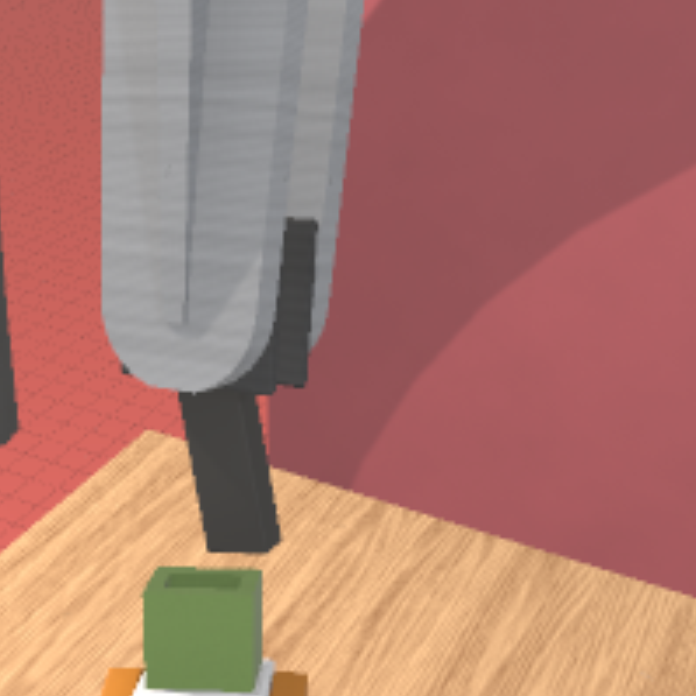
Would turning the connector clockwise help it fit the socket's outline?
No.
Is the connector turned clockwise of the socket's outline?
Yes.
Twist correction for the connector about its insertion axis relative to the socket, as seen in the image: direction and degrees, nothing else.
counterclockwise 22°
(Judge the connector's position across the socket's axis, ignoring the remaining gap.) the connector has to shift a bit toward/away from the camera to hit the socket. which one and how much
toward, 6.6 mm
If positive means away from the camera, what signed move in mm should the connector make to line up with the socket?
-6.6 mm
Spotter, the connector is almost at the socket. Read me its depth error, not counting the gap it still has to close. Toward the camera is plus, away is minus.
-6.6 mm
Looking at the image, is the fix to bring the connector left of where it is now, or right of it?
The fix is to bring it left.
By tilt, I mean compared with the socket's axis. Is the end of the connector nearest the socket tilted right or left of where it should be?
right
